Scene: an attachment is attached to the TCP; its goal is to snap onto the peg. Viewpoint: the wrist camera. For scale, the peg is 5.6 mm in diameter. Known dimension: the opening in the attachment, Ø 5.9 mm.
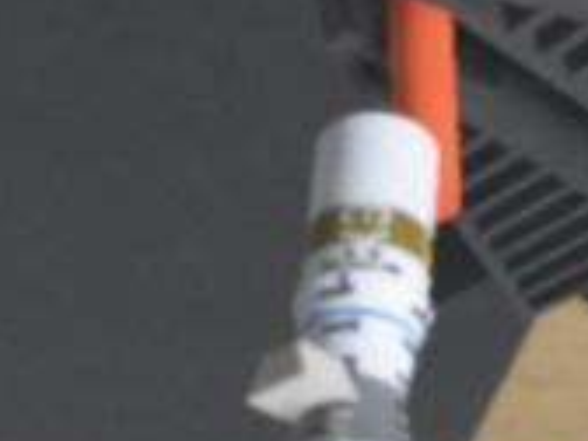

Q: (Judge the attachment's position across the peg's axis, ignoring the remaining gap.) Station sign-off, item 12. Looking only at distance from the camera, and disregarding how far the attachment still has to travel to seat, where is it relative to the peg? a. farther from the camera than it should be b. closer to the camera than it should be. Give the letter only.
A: b
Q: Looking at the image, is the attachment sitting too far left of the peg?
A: Yes
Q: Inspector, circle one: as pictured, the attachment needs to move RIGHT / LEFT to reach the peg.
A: Right
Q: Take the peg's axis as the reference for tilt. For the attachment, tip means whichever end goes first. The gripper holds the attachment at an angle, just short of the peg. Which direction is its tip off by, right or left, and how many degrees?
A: Right, 5 degrees
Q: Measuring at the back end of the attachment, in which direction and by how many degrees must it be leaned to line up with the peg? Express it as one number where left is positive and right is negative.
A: -5°
